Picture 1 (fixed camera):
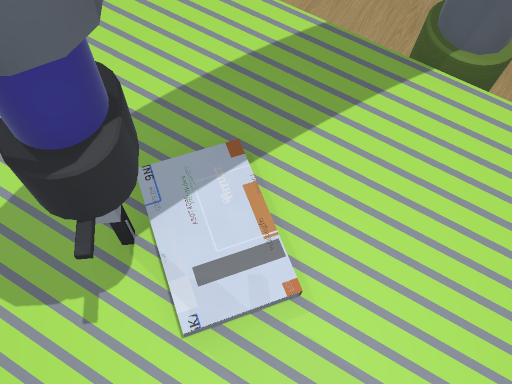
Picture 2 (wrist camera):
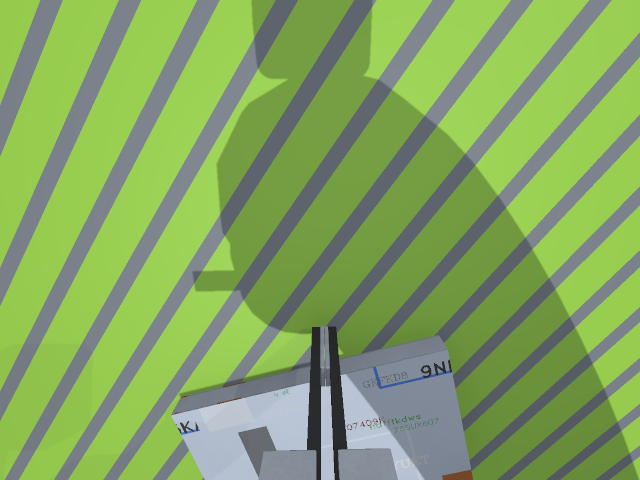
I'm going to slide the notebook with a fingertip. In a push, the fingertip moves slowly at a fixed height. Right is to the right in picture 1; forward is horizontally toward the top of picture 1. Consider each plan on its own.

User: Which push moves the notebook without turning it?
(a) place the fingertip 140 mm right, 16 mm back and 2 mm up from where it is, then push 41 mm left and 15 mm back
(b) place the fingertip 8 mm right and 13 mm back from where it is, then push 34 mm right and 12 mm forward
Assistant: (b)
